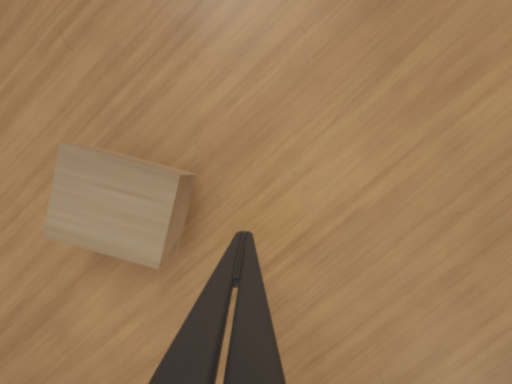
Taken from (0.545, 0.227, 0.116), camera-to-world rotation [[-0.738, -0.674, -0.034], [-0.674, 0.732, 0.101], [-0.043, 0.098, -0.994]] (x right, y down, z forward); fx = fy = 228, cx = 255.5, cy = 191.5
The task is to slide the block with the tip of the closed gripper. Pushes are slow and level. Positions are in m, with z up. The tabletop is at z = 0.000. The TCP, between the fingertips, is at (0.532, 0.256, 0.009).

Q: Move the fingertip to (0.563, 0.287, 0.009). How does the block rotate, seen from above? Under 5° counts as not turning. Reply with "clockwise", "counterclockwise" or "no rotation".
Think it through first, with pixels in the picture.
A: The push goes from (244, 234) to (156, 236).
In the picture, it goes mostly left.
The center of mass is at (125, 203).
The push's line passes below the center of mass.
Pushing left, below the center of mass, turns it clockwise.
Answer: clockwise

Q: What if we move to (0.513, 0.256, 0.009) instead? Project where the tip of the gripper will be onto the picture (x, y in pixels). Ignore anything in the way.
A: (272, 259)

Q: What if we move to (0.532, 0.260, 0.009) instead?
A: (239, 240)
